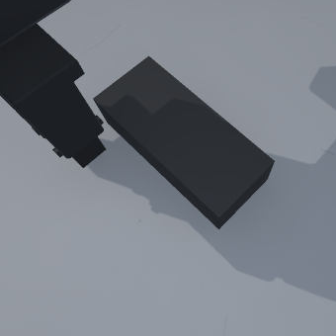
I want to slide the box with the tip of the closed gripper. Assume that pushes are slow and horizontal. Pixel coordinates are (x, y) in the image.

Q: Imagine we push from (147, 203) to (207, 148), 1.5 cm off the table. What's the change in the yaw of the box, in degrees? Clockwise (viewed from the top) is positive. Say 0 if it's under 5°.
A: -24
